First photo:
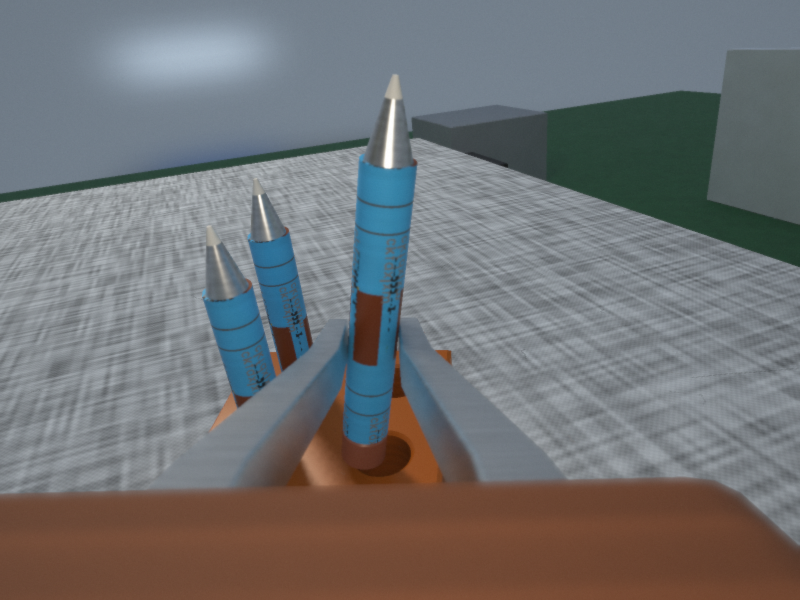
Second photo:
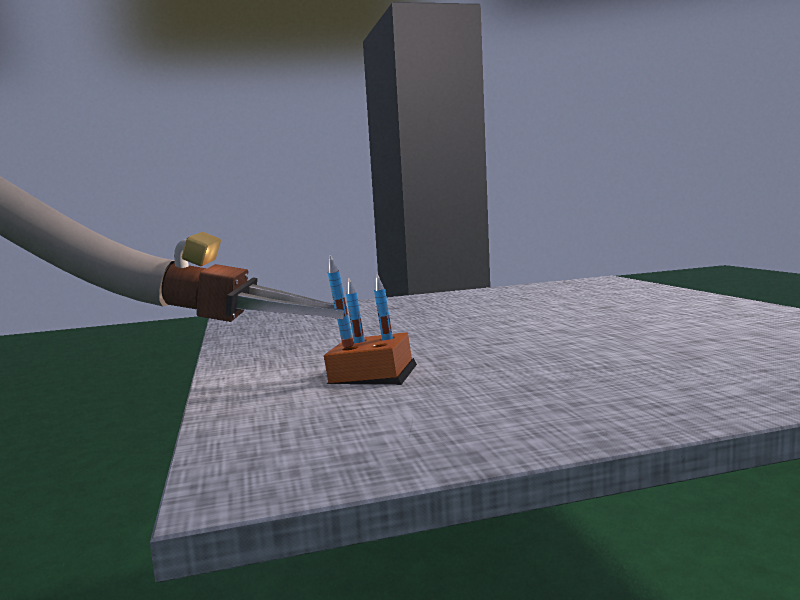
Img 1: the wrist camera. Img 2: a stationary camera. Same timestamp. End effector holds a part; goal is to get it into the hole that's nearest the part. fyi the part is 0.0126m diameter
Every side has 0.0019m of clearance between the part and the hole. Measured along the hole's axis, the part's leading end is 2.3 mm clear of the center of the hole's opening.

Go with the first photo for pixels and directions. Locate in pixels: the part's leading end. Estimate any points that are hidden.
[363, 455]
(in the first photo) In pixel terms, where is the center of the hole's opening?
[382, 452]
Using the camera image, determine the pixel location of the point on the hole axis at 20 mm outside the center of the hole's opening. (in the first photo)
[374, 399]
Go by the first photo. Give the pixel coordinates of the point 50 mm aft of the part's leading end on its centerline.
[376, 305]
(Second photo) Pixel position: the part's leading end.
[348, 345]
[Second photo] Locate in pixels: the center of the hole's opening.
[350, 348]
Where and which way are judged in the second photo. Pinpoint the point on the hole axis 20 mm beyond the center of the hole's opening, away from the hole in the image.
[347, 330]
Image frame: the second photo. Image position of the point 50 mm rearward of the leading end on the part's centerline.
[339, 303]
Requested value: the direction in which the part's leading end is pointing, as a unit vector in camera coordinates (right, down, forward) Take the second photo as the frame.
[0.15, 0.93, 0.33]
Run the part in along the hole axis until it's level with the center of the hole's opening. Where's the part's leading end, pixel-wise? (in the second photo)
[348, 347]
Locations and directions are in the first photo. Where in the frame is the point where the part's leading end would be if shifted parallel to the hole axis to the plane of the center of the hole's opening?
[364, 461]
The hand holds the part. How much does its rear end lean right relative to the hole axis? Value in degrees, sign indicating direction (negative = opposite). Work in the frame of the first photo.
11.1
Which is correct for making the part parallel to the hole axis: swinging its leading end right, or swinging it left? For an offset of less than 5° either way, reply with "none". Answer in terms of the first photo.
Right
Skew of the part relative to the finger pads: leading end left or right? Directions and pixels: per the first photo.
Left
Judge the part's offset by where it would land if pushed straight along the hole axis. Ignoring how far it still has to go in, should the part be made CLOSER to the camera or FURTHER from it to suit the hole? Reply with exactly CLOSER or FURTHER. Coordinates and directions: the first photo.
FURTHER
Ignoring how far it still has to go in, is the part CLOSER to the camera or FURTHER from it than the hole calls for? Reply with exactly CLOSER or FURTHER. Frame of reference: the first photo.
CLOSER
